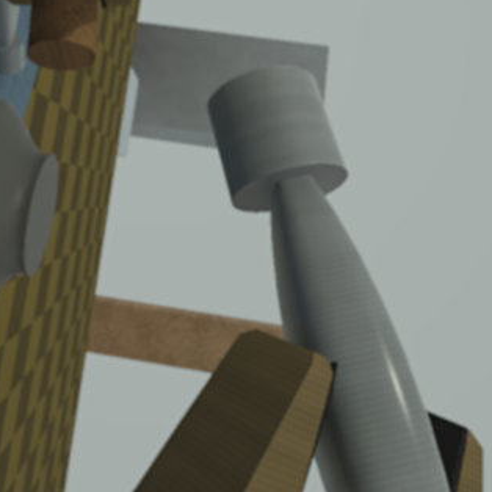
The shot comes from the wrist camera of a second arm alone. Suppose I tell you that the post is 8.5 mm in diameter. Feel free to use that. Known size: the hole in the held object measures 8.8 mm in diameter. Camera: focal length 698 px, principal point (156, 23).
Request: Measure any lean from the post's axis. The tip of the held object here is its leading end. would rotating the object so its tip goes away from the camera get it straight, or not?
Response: no
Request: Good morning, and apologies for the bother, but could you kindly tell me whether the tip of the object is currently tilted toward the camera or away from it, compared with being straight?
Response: Away
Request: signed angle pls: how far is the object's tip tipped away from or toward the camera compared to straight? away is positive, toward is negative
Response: +5°
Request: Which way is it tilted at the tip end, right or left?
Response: left
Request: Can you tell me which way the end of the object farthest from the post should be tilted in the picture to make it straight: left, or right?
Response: Left
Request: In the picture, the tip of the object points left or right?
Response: left
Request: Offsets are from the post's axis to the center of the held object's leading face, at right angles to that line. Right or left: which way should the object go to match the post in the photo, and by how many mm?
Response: Left, 25 mm
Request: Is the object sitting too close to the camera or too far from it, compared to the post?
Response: Too far
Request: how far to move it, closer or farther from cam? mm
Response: closer, 7 mm
